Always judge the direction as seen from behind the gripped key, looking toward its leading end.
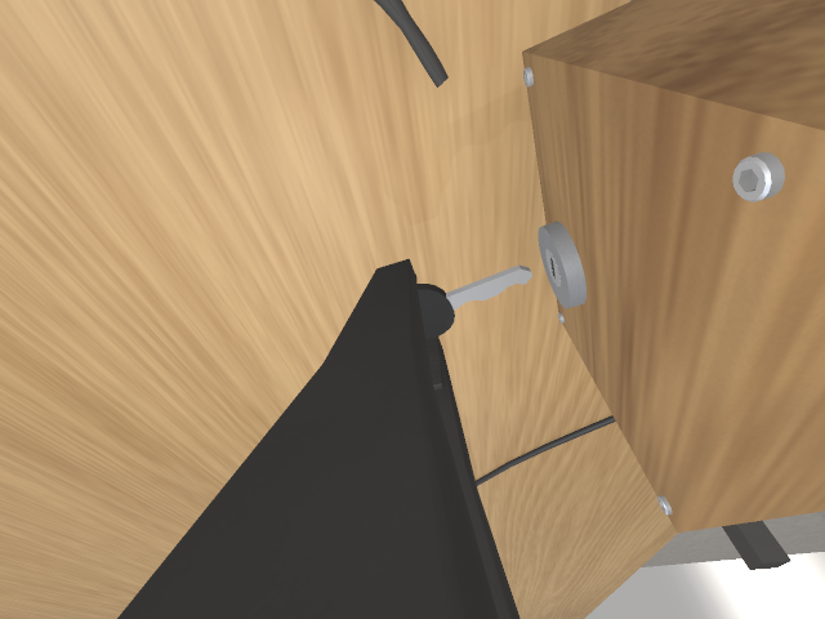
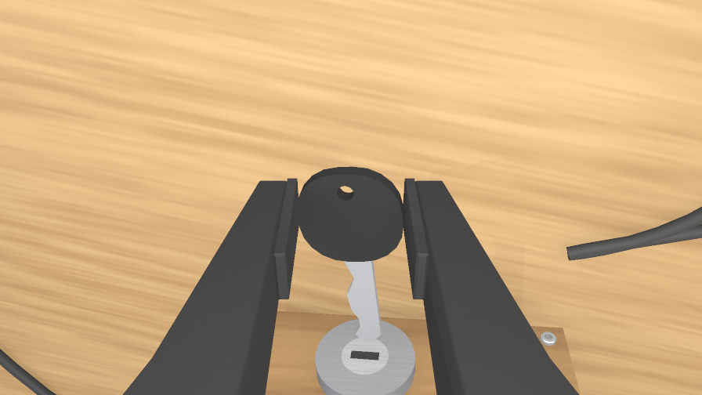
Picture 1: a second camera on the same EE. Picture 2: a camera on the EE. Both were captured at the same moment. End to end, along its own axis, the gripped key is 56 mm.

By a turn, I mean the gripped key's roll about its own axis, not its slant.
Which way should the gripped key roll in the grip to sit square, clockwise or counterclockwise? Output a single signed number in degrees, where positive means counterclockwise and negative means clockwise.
+9
